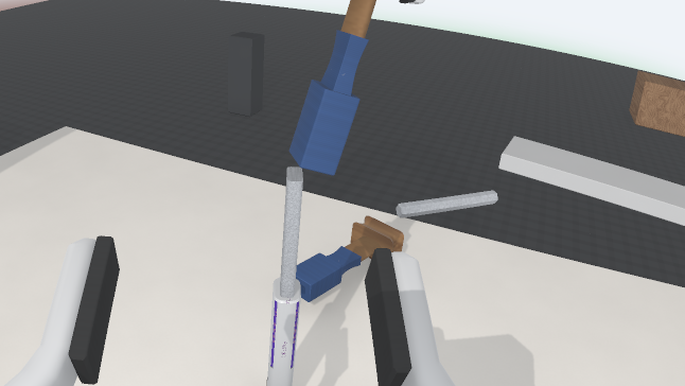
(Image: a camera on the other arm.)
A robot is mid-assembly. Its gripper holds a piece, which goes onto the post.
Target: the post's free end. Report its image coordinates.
[294, 173]

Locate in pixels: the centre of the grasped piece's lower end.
[310, 163]

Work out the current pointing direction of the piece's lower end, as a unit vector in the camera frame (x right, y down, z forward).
[-0.28, 0.93, 0.24]

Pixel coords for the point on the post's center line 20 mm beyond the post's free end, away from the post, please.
[298, 108]

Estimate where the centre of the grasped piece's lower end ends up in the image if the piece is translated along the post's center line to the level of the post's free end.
[309, 174]

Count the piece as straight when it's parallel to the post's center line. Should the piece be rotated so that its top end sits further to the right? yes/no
no

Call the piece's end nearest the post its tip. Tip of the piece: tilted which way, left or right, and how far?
14° to the left

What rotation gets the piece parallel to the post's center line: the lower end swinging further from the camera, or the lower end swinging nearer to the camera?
Further

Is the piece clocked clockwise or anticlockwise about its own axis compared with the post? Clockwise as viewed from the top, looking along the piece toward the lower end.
Anticlockwise

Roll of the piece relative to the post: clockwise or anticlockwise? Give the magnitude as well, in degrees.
Anticlockwise, 9°

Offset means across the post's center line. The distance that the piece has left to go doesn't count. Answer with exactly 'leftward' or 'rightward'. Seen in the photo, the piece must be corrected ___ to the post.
leftward

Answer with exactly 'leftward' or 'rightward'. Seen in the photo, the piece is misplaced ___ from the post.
rightward

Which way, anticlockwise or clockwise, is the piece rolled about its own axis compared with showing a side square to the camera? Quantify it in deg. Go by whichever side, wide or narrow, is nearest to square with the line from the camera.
Anticlockwise, 19°
